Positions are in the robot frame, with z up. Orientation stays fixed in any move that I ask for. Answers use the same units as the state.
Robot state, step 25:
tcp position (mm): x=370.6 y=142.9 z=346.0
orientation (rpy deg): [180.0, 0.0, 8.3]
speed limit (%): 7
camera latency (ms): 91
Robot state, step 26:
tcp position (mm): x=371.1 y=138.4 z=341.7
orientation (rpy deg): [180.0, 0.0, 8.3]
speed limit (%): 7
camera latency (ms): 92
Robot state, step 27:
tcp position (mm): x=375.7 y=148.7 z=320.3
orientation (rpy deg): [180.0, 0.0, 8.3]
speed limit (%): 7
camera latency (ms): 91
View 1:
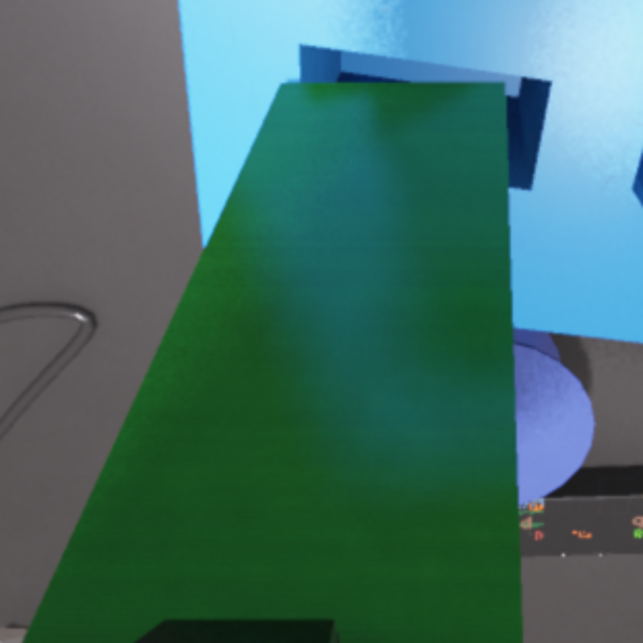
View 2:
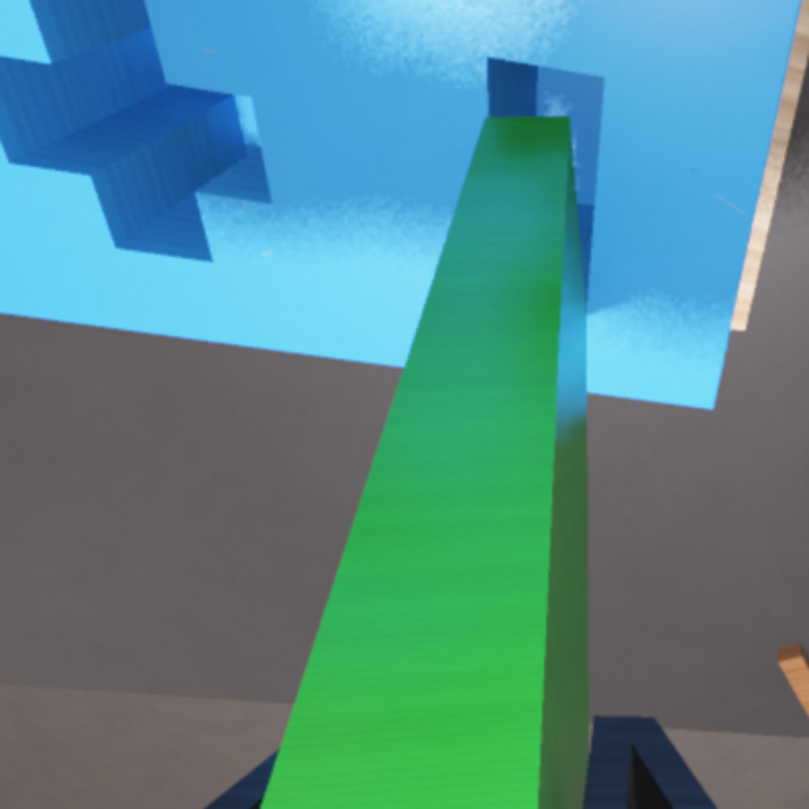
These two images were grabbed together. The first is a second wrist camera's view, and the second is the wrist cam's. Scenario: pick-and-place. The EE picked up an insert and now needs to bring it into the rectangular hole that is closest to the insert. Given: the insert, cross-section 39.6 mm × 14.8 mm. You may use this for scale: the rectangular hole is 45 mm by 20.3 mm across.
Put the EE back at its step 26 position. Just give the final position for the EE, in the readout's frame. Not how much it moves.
x=371.1 y=138.4 z=341.7
